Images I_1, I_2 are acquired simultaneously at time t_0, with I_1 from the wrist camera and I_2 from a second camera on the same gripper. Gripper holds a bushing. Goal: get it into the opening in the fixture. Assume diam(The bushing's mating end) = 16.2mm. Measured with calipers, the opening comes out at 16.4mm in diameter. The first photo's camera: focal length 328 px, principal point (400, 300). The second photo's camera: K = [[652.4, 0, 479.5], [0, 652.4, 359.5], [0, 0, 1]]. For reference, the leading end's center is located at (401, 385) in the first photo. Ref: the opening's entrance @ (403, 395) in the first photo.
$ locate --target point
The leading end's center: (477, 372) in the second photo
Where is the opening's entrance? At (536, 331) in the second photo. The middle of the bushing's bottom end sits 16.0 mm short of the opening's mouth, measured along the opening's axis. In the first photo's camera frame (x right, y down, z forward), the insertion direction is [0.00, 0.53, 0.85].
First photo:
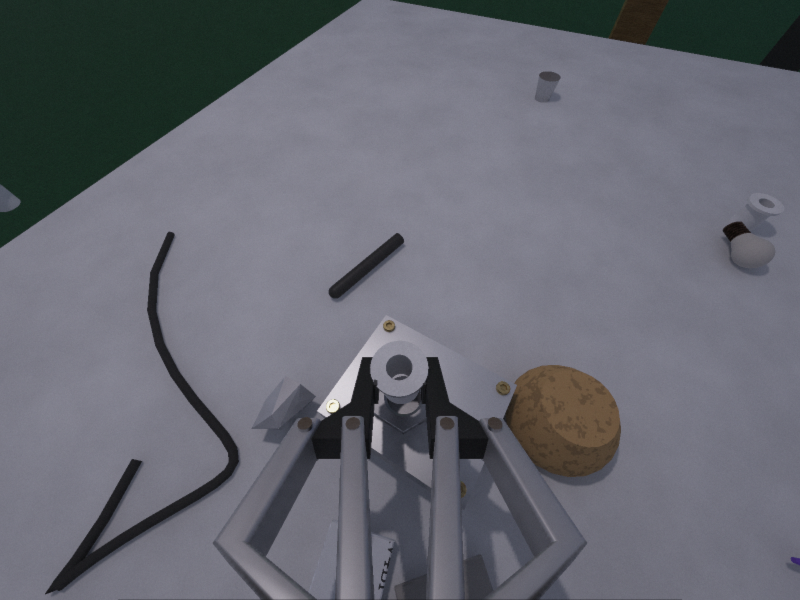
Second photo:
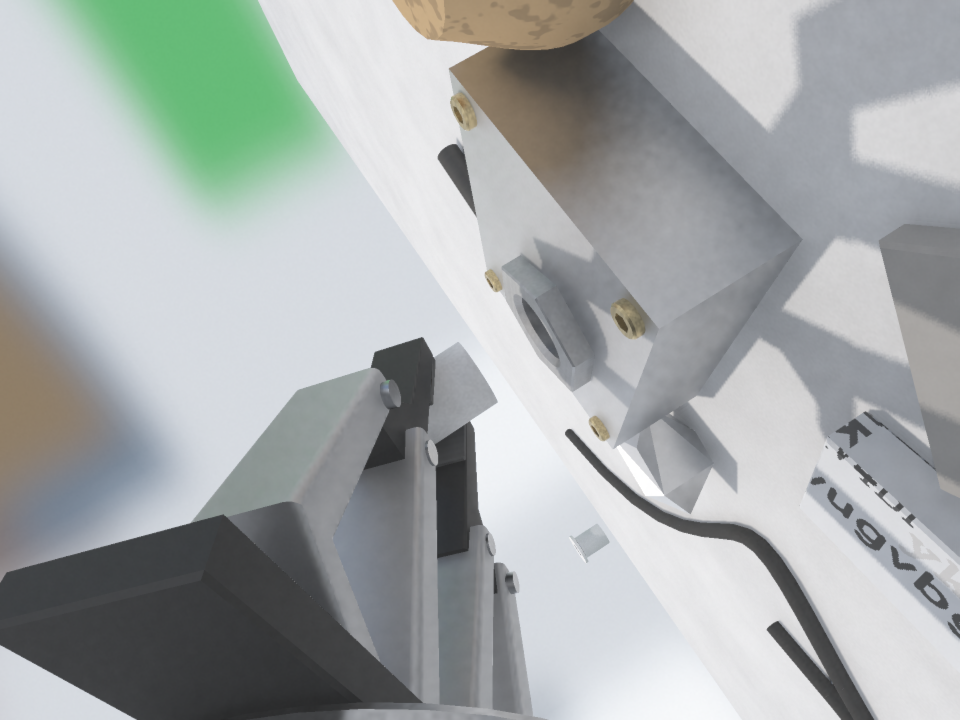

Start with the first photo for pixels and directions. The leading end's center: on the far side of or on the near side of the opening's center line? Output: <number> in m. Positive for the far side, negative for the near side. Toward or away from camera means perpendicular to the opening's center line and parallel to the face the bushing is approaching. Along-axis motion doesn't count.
0.0000
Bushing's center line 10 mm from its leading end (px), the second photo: (440, 396)
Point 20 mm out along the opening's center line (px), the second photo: (460, 377)
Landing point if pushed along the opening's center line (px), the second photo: (538, 335)
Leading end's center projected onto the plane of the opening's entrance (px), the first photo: (401, 395)
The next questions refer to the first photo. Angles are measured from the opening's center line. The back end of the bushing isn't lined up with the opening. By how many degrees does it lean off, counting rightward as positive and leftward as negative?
-2.2°
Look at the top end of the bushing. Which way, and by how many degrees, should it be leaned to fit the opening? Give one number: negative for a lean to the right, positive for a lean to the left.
-2.2°
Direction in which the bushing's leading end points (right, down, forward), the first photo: [0.04, 0.52, 0.85]
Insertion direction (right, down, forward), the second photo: [0.85, -0.52, 0.11]
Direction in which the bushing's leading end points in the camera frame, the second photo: [0.83, -0.55, 0.09]
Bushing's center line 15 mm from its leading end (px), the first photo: (399, 373)
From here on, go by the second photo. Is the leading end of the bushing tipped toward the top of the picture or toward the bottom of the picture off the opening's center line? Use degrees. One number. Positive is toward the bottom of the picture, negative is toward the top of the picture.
-1.8
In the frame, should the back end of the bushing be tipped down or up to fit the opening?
up
